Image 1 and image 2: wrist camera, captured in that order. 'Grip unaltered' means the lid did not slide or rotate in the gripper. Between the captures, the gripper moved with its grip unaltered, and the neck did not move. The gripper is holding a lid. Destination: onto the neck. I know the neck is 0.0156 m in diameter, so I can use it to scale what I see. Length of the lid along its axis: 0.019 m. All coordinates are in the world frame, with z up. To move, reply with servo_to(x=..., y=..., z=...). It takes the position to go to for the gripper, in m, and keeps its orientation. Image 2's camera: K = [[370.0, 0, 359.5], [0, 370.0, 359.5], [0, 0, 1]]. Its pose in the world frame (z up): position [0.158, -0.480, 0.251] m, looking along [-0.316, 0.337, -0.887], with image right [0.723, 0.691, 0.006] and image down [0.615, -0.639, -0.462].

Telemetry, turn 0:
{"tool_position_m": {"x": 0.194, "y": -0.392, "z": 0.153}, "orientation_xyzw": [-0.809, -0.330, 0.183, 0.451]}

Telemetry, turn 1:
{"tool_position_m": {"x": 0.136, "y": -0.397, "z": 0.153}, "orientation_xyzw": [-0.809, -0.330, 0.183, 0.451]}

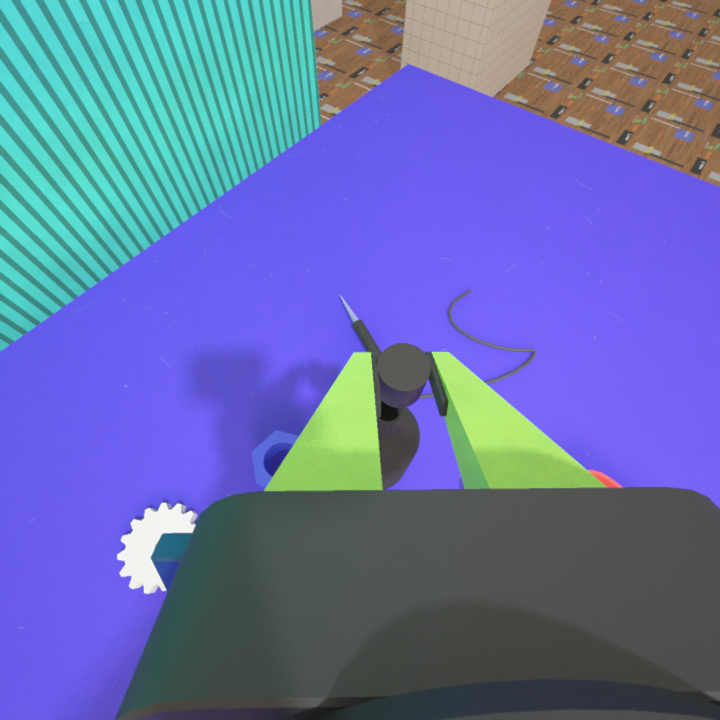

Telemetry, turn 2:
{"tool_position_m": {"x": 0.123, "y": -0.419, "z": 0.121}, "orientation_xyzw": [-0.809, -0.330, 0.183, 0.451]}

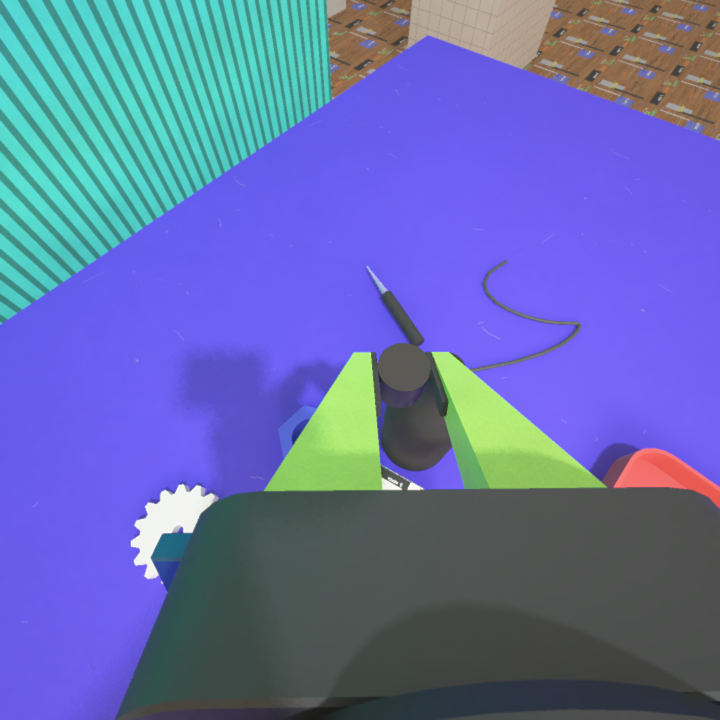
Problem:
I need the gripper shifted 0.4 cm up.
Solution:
servo_to(x=0.123, y=-0.419, z=0.125)
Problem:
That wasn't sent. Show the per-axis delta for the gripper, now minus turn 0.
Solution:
{"x": -0.071, "y": -0.027, "z": -0.032}
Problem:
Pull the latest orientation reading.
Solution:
[-0.809, -0.330, 0.183, 0.451]
